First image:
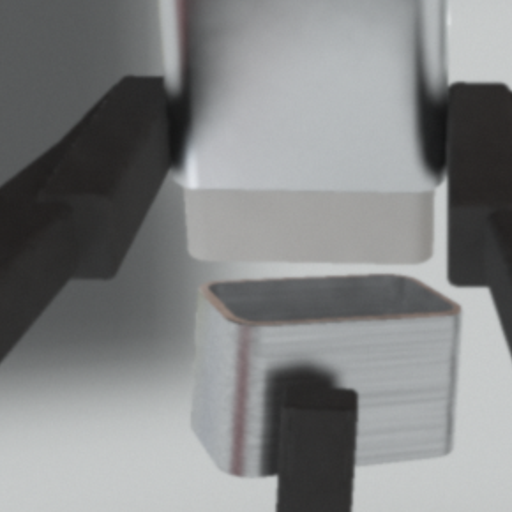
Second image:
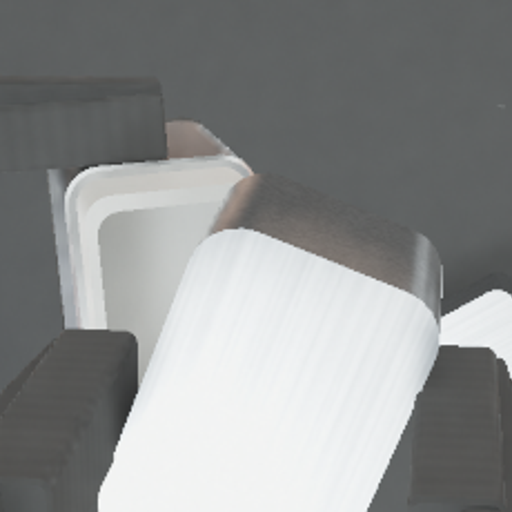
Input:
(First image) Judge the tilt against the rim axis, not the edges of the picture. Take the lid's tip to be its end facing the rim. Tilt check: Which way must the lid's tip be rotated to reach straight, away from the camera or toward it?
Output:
The tip must be rotated 18° toward the camera.
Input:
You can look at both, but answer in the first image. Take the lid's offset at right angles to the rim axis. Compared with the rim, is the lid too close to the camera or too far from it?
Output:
Too far
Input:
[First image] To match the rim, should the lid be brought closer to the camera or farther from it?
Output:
Closer
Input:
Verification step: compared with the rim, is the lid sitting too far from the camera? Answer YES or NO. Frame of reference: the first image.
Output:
YES
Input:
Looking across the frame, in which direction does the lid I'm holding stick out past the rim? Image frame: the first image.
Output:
To the right.
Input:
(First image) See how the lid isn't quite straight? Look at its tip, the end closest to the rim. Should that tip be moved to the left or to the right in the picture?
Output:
Left
